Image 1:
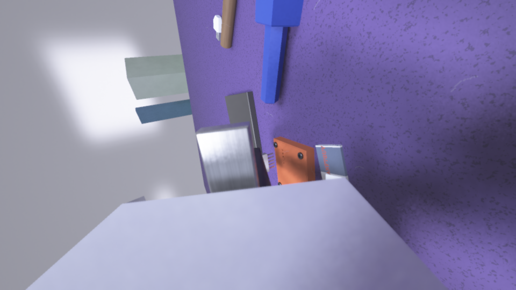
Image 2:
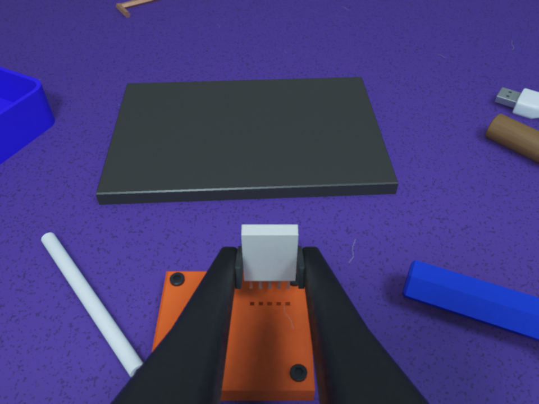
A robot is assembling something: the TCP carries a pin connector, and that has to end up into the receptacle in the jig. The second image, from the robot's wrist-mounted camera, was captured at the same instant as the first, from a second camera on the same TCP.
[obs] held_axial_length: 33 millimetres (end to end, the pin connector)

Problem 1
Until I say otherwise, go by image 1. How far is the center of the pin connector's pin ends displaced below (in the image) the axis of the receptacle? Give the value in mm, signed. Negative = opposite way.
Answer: 0
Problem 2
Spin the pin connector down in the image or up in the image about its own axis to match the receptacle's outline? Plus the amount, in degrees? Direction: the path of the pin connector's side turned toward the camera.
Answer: 0°
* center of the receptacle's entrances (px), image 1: [283, 156]
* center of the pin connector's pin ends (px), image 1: [273, 159]
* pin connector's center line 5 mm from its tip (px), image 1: [269, 161]
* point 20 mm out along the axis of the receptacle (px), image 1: [265, 162]
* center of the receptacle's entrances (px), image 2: [269, 303]
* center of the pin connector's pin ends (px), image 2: [269, 287]
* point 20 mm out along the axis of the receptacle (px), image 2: [269, 272]
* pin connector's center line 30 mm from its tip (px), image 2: [269, 235]
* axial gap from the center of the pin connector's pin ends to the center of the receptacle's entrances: 11 mm
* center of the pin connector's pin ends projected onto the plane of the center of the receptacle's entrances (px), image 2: [269, 303]
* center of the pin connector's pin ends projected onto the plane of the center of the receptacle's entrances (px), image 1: [283, 156]
